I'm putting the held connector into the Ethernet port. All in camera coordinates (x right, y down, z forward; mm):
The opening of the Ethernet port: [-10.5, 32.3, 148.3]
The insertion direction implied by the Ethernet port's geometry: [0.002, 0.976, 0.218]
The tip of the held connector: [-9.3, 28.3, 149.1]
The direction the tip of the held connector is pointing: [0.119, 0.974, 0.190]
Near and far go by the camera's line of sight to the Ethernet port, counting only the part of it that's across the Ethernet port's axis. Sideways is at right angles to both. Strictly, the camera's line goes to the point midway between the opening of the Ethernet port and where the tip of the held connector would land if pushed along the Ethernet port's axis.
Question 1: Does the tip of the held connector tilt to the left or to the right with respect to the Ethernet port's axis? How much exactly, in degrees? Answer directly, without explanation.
right, 7°
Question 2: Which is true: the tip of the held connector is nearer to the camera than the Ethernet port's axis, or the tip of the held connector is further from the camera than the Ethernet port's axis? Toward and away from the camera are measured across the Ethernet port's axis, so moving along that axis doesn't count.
further
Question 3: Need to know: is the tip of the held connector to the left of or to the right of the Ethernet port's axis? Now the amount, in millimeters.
right, 1.3 mm
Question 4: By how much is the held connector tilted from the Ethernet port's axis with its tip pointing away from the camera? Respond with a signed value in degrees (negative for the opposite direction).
-2
